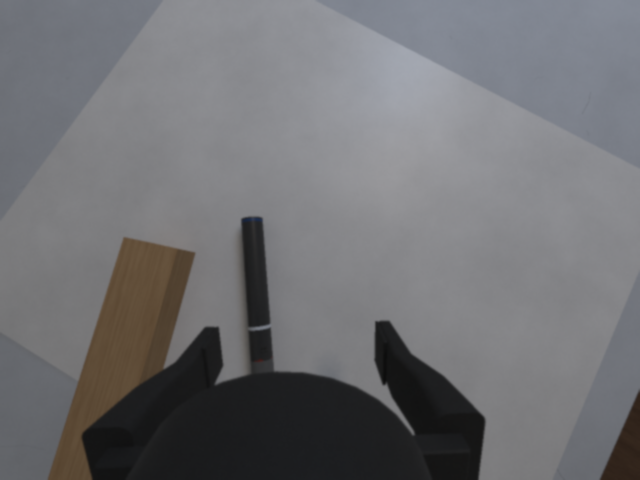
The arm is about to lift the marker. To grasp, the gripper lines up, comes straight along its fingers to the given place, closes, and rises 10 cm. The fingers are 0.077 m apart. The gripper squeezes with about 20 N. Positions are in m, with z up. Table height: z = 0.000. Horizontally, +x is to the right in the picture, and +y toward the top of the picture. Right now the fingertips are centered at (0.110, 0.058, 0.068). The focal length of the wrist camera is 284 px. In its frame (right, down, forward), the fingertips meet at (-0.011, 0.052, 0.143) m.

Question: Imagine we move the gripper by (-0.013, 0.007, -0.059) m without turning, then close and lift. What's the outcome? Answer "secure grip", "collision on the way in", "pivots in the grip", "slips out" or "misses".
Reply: secure grip

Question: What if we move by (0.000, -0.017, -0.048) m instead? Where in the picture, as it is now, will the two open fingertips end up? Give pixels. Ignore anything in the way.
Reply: (244, 355) and (360, 351)

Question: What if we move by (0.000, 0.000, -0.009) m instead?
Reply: (227, 342) and (371, 337)

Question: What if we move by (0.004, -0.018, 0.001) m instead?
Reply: (228, 385) and (384, 379)
